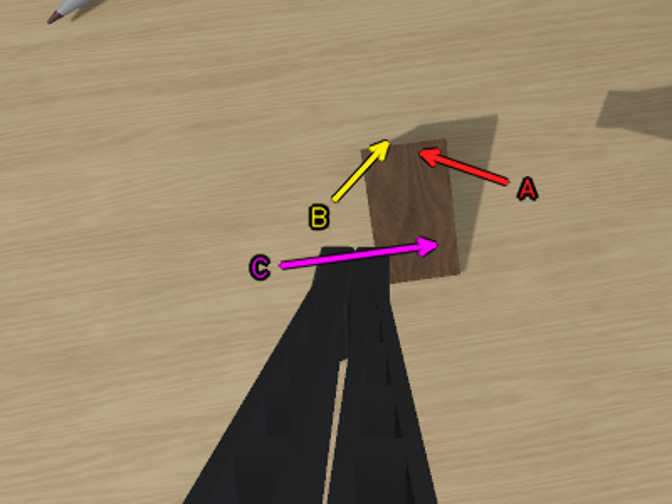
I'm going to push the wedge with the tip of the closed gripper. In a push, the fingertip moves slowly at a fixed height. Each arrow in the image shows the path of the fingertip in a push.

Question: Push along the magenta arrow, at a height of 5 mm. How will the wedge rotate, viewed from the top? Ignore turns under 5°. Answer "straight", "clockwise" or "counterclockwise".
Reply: counterclockwise
